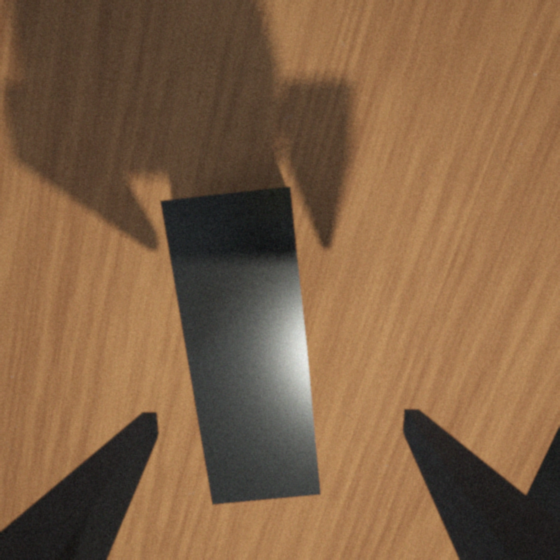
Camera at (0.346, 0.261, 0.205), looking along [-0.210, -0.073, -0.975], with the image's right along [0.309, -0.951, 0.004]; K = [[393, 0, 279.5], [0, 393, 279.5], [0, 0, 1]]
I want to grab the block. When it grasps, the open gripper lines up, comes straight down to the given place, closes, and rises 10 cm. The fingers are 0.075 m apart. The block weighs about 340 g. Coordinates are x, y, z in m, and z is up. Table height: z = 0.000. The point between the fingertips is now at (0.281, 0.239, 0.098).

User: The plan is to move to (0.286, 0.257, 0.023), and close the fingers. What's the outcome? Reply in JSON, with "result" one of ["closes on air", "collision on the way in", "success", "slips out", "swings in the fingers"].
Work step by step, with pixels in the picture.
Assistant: Open fingertips: (168, 314) and (323, 312)
Their height above the table: 0.023 m
Way in: clear.
The fingers overlap it by 0.041 m from their tips.
Width at the pads: 0.047 m
Once gripped, the pads press on it about 5° from head-on.
Weight: about 340 g
Center of mass: (252, 331), 0.006 m horizontally from the middle of where it's gripped
The pads can hold that.
Answer: {"result": "success"}

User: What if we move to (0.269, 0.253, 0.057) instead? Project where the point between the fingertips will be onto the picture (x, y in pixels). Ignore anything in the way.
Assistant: (238, 378)

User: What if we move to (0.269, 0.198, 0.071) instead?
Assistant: (369, 436)

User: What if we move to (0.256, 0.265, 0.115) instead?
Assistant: (159, 508)

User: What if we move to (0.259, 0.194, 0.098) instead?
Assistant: (389, 516)

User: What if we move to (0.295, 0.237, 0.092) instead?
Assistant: (298, 373)

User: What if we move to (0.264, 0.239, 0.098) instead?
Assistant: (264, 465)

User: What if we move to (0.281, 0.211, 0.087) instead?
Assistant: (359, 426)

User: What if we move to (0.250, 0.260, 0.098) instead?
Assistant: (188, 484)
